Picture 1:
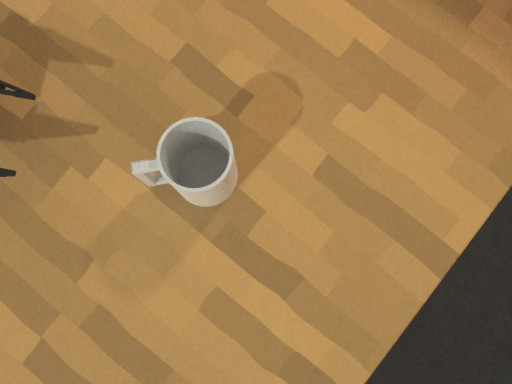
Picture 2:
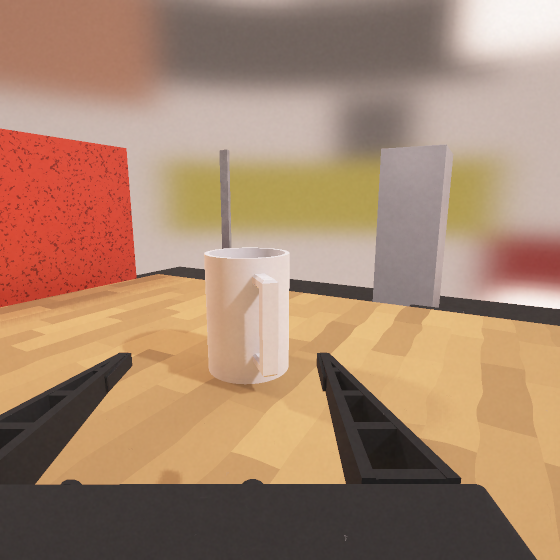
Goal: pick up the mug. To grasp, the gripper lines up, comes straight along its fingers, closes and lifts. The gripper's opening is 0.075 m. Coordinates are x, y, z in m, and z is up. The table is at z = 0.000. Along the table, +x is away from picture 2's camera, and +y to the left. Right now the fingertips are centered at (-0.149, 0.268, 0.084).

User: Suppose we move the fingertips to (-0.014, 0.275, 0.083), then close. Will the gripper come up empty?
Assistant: No.

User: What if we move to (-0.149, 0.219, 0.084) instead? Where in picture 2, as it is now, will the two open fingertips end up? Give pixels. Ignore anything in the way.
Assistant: (252, 359) and (436, 359)

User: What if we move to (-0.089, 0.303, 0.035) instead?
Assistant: (119, 394) and (245, 394)
